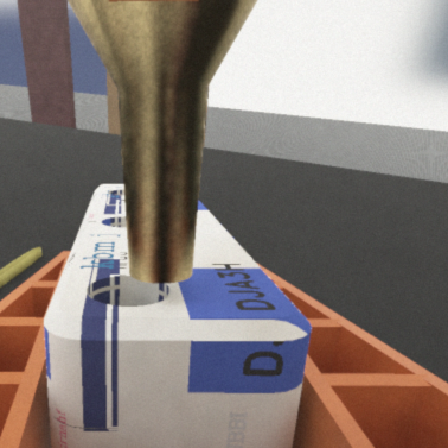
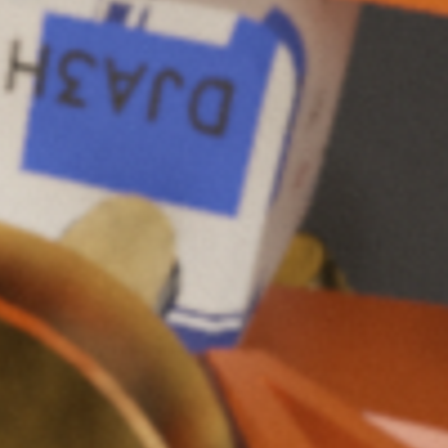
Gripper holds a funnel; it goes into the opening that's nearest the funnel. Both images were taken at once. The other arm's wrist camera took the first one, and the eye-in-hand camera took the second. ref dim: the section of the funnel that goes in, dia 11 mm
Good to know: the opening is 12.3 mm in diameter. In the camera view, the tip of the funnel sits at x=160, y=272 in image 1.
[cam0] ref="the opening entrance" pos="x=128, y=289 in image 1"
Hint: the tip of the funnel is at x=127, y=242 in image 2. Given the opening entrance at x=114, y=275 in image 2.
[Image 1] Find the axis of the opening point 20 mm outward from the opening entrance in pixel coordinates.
x=129, y=146
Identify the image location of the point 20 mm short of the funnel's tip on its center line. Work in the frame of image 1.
x=162, y=121
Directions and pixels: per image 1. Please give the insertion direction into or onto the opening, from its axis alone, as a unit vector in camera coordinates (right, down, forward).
[0.00, 0.94, 0.34]
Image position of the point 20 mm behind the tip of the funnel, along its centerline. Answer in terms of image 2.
x=64, y=330
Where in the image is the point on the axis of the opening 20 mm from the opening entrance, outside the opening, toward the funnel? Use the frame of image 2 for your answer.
x=53, y=357
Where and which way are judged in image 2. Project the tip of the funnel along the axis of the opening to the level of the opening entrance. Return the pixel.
x=136, y=231
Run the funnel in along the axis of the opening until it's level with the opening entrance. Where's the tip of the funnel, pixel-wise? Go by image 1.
x=159, y=292
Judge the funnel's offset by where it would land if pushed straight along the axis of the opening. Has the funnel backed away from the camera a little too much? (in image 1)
No
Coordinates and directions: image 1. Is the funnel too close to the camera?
Yes.
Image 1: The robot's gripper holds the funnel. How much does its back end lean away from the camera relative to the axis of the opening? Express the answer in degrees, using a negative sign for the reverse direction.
0
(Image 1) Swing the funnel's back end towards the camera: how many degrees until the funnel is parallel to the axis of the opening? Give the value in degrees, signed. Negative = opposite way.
0
